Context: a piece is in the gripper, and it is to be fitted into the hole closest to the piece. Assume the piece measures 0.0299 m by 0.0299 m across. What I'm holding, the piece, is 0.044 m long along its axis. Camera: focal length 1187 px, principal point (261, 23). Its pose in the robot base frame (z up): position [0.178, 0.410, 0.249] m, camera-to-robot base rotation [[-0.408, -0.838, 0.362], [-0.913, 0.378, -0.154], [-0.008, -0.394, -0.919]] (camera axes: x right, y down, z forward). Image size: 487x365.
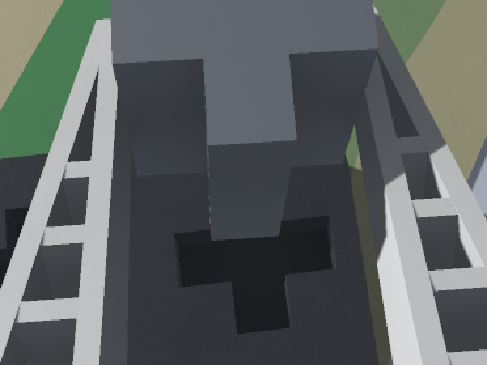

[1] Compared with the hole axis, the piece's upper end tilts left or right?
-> Right
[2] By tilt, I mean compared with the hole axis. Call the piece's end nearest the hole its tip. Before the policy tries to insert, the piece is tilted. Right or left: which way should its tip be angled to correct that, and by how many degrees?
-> Right, 2 degrees
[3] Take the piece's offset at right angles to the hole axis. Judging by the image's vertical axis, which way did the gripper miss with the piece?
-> Up
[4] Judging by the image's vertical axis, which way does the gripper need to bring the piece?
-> Down
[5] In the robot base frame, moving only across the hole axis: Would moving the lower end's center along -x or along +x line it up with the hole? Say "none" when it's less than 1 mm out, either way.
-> -x
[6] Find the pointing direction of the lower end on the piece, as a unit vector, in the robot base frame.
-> [0.01, 0.04, -1.00]
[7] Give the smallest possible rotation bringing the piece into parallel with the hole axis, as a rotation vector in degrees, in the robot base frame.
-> [-2, 1, 0]
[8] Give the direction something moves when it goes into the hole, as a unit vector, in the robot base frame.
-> [0.00, 0.00, -1.00]
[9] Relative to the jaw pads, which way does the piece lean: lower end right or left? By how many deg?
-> 2° left
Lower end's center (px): (238, 138)
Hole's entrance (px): (255, 250)
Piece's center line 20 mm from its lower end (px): (240, 91)
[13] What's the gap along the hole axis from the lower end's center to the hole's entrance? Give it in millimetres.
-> Can't tell exactly from nearly end-on: about 48 to 73 mm. A side view would help.
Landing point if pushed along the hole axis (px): (246, 236)
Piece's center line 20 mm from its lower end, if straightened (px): (234, 92)
